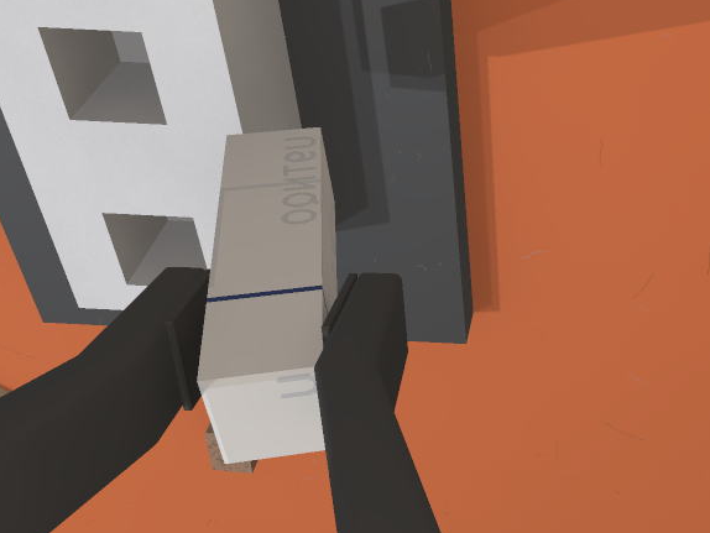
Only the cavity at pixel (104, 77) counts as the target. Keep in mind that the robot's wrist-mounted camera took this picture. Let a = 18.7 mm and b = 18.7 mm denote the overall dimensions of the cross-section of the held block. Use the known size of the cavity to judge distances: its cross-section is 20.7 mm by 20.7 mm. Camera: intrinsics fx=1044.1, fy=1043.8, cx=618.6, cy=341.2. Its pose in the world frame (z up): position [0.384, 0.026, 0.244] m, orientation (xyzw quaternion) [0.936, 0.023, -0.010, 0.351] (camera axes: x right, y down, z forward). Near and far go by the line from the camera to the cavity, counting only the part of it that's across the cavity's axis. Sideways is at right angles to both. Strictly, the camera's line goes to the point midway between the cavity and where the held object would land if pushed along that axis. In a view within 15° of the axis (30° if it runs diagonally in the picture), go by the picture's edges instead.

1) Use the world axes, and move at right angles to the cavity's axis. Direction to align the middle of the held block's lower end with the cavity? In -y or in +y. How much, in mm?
16.9 mm +y
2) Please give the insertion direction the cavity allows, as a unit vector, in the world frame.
[0.00, 0.00, -1.00]
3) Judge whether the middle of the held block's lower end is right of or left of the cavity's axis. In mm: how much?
37.7 mm right
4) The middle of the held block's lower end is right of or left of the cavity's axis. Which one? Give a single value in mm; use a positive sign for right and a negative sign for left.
37.7
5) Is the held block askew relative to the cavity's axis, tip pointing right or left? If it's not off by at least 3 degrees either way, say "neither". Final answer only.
left
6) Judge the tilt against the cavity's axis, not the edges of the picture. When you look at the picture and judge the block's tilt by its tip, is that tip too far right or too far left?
The tip is too far left.
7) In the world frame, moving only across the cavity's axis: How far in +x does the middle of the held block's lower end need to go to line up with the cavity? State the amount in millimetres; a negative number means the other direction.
-34.9
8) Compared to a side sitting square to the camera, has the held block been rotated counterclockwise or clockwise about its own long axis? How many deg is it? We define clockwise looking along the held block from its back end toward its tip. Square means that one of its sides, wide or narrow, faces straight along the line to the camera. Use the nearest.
12 degrees counterclockwise
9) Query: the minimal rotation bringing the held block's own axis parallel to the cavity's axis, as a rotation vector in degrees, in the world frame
[0, -14, 0]
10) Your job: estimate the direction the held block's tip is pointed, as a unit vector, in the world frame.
[-0.25, 0.00, -0.97]
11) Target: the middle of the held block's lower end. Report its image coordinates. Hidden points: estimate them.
[282, 167]
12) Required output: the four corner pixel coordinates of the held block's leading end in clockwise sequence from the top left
[232, 136], [316, 129], [329, 197], [249, 205]
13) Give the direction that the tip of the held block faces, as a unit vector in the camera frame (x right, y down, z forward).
[-0.21, -0.65, 0.73]
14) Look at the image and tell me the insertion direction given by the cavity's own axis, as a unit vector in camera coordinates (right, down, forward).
[0.04, -0.66, 0.75]
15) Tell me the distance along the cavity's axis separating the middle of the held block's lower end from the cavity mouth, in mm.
4.2
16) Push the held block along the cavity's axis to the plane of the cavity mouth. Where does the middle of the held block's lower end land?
[288, 157]
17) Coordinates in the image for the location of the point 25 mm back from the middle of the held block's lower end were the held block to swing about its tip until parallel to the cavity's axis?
[246, 235]
